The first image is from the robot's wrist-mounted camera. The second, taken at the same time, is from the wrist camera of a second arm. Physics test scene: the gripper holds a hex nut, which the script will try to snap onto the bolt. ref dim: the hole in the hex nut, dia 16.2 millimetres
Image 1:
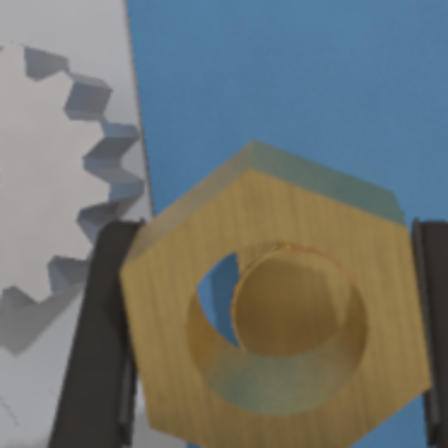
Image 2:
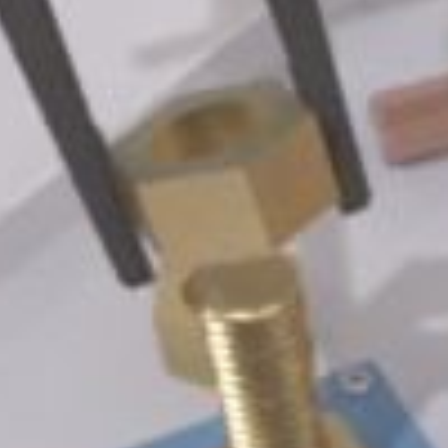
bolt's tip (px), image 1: [296, 314]
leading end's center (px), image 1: [277, 280]
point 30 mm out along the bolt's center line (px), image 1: [261, 363]
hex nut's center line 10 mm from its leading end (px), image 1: [277, 315]
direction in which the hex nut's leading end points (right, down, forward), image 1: [0.00, -0.16, 0.99]
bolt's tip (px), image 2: [247, 282]
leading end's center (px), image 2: [239, 215]
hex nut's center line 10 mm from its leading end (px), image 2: [217, 153]
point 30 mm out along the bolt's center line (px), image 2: [213, 114]
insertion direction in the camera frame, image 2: [0.03, 0.69, 0.72]
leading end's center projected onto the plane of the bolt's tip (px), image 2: [257, 305]
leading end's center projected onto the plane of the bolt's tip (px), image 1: [294, 264]
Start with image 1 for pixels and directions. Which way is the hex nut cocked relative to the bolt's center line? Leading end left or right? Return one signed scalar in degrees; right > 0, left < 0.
-7
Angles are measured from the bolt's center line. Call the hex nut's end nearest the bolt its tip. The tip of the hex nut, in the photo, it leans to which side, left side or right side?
left
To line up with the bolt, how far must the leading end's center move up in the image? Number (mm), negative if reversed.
-5.7
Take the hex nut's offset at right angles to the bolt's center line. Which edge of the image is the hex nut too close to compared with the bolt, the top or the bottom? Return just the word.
top
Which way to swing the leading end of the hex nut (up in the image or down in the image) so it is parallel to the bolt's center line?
down
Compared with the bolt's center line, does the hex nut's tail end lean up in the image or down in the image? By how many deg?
down, 12 degrees
